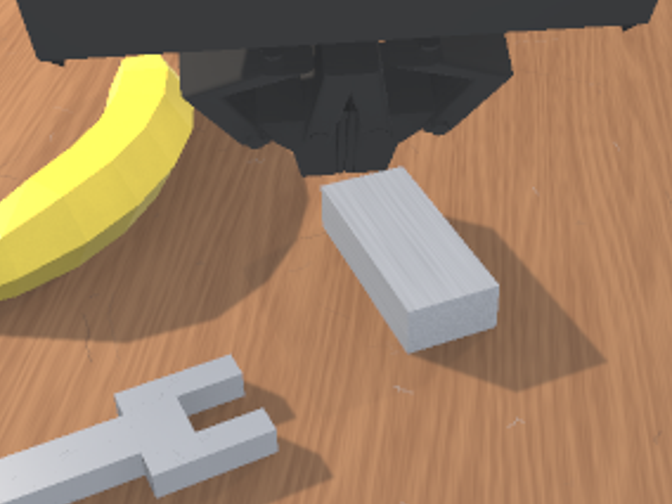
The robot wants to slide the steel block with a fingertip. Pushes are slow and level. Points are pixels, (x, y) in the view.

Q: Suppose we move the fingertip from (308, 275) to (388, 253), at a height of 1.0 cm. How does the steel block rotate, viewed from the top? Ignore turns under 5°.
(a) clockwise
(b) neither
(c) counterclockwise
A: b
